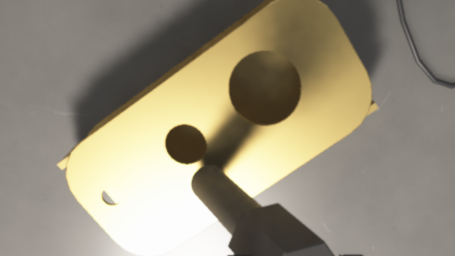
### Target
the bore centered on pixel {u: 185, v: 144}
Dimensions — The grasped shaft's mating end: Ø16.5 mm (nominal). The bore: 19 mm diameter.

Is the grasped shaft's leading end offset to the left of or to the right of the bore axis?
right

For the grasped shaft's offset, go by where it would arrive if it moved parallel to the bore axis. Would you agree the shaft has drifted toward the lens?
No

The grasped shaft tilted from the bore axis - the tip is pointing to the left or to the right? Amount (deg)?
left, 21°
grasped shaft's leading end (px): (208, 182)
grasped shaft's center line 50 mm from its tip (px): (249, 224)
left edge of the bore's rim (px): (164, 139)
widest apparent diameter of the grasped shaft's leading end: 36 px
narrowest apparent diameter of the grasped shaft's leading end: 33 px
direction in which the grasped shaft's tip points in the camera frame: [-0.44, -0.43, 0.79]
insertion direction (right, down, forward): [-0.08, -0.46, 0.88]
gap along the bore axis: 10.2 mm
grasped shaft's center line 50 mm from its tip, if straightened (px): (200, 227)
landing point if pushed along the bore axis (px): (209, 175)
